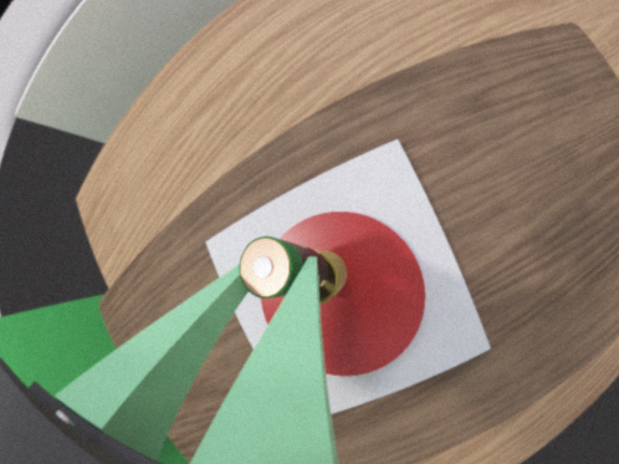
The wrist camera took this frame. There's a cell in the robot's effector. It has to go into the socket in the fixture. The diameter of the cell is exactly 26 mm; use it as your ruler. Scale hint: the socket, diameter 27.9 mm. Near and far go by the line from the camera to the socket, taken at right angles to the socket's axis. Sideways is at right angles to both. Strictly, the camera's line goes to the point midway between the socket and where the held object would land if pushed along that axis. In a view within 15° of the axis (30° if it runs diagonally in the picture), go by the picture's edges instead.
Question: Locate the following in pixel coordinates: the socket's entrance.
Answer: (312, 278)
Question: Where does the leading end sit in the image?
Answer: (307, 270)
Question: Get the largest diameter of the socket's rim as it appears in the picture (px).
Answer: 48
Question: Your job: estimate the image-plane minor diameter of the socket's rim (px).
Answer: 45
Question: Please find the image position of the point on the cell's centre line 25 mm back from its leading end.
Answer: (288, 269)
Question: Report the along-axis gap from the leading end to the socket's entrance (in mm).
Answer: 2.1
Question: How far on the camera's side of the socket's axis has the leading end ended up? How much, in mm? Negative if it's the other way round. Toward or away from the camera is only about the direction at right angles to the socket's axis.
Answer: -0.6
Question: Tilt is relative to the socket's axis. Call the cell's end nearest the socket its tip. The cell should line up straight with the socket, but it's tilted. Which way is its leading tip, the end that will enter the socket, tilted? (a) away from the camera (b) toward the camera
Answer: b
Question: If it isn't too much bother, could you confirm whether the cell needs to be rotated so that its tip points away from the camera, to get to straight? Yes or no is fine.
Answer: Yes
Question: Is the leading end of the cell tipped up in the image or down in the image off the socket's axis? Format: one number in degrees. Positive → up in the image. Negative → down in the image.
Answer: -8
